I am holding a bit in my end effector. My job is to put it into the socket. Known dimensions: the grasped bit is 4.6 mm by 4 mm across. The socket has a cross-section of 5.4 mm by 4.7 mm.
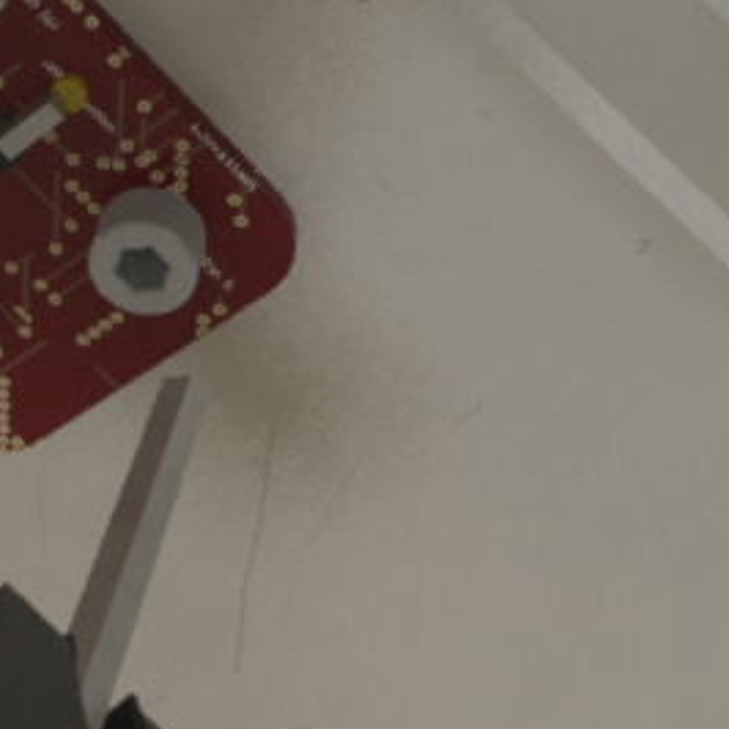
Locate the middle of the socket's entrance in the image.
[141, 270]
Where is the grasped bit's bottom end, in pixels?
[183, 396]
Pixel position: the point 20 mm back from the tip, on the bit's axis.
[134, 534]
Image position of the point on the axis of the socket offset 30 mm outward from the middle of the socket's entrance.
[81, 481]
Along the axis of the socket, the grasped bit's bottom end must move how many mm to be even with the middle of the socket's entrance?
23.0 mm
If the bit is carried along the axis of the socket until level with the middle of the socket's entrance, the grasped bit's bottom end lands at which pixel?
[218, 242]
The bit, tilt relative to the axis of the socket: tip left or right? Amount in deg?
4° right
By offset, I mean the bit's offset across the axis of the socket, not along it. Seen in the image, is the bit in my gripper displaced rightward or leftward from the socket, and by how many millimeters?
Rightward, 6.2 mm
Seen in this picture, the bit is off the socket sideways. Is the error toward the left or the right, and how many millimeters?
Toward the right, 6.2 mm
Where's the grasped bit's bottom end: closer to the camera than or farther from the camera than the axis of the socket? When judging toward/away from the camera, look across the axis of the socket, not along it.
Closer
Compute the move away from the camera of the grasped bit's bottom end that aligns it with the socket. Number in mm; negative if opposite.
+5.4
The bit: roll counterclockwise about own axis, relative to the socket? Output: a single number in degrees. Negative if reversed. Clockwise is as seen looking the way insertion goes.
0
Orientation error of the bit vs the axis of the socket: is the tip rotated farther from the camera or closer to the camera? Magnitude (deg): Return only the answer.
8° farther
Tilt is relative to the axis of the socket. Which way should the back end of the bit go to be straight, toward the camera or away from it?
Away from the camera, by 8°.
